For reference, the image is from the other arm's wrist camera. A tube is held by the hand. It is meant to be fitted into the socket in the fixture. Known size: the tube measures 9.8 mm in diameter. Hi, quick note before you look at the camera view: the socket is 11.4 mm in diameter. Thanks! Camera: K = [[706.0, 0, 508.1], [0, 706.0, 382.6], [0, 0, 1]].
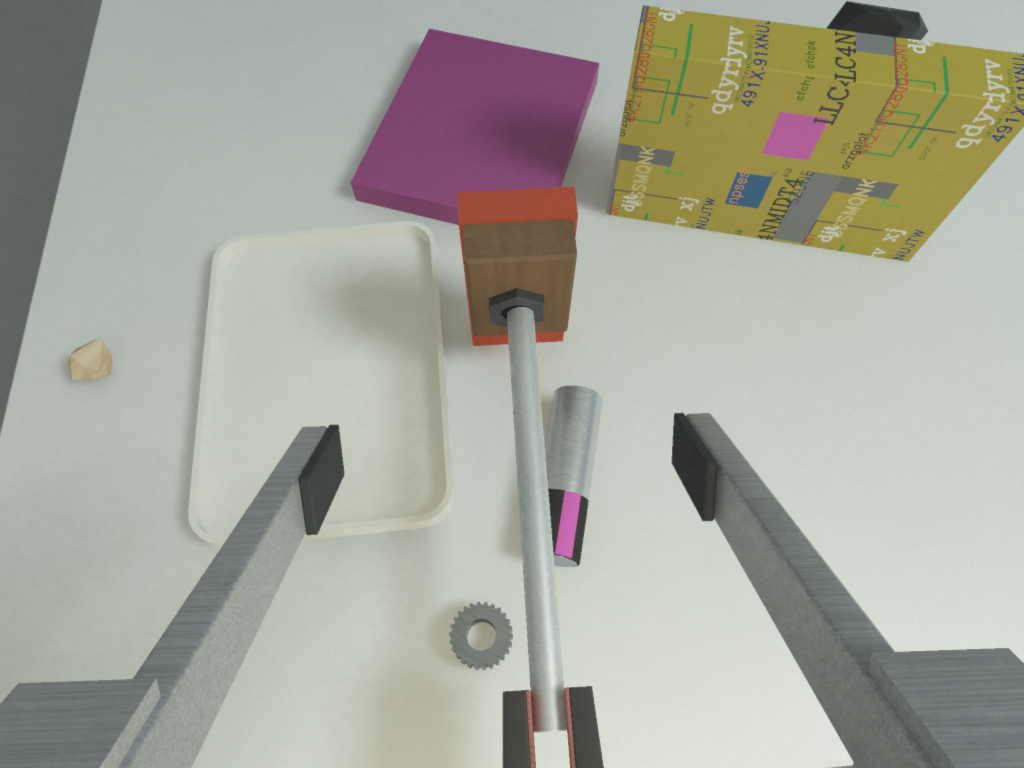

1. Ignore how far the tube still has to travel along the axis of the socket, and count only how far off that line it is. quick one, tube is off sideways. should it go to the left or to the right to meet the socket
to the left
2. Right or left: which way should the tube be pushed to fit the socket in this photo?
It should be pushed to the left.
